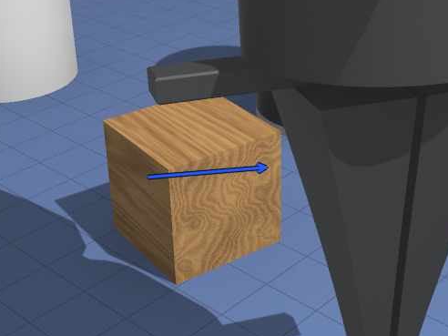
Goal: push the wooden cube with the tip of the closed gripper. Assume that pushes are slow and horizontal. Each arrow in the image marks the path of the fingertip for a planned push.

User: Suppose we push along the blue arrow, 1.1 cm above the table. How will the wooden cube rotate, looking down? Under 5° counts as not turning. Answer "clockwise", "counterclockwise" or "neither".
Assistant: clockwise
